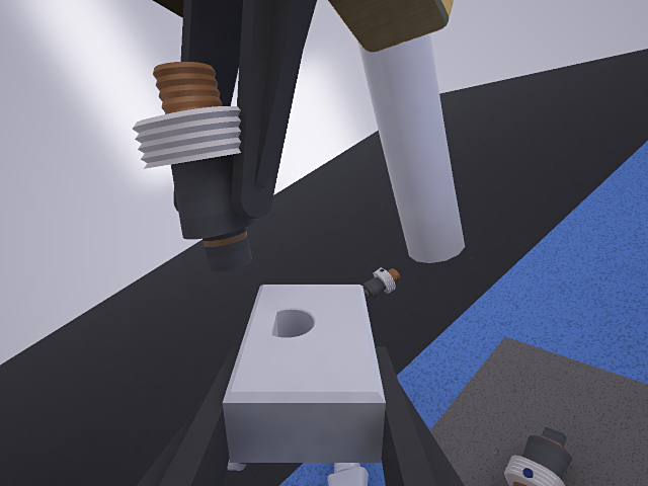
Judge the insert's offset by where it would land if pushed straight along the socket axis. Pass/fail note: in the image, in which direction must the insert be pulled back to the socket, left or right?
Right

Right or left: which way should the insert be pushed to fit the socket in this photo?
It should be pushed to the right.

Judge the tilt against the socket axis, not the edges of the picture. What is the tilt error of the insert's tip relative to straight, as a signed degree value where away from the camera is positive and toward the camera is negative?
-8.5°

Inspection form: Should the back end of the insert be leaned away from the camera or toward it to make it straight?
The back end should be leaned 8.5° toward the camera.

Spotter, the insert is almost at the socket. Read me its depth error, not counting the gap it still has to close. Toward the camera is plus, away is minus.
-20.2 mm

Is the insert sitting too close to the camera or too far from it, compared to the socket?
Too far

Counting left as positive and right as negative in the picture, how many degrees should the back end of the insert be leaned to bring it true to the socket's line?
-7.7°
